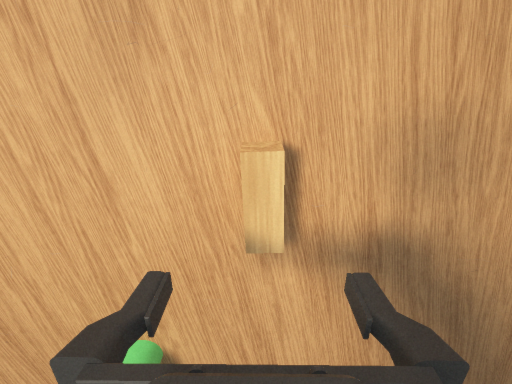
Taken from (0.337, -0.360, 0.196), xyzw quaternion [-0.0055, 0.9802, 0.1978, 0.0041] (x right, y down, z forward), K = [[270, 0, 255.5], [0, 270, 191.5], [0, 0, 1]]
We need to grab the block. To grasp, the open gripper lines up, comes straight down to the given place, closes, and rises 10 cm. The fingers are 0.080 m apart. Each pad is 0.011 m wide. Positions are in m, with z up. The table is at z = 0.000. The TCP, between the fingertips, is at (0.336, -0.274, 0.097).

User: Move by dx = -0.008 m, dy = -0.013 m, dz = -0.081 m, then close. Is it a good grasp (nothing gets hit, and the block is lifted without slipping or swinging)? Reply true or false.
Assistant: true

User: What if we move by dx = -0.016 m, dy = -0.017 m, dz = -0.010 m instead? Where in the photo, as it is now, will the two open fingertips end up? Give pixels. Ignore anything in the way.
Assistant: (208, 237) and (377, 238)

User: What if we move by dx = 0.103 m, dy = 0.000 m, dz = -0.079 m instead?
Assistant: (64, 204) and (172, 204)

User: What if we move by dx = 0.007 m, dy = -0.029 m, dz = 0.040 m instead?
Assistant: (94, 296) and (375, 298)

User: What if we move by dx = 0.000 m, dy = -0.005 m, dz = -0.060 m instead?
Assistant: (198, 211) and (319, 212)

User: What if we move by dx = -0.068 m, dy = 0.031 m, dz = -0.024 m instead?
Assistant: (305, 295) and (441, 296)

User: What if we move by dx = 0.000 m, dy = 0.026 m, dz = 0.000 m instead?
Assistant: (177, 322) and (337, 323)

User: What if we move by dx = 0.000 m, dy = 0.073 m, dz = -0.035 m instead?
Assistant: (199, 329) and (315, 329)
